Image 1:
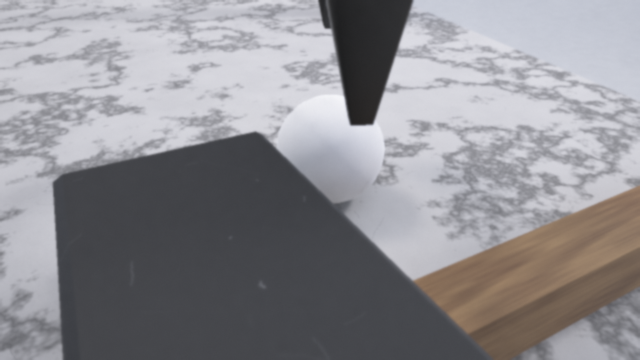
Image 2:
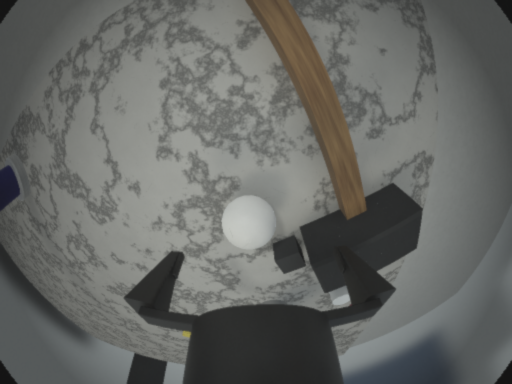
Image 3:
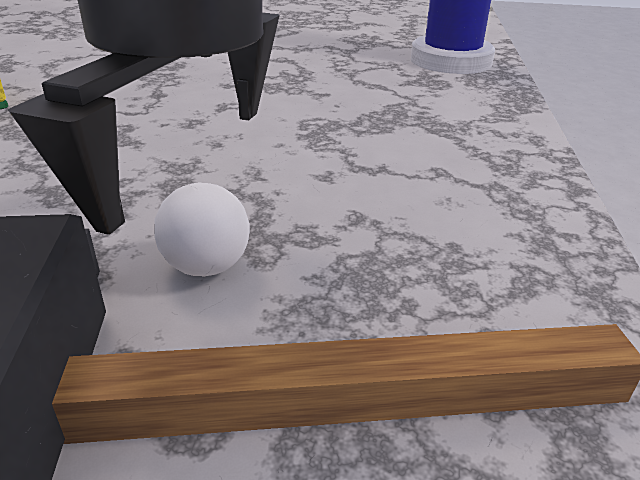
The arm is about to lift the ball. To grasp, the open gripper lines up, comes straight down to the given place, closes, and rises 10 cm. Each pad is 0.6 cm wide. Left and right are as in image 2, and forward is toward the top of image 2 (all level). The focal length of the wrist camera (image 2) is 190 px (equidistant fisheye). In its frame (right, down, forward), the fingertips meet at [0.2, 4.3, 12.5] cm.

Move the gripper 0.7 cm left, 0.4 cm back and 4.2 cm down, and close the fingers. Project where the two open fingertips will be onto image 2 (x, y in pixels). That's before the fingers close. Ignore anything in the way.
[190, 222] and [309, 219]

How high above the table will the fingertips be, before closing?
2.3 cm

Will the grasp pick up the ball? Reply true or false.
true
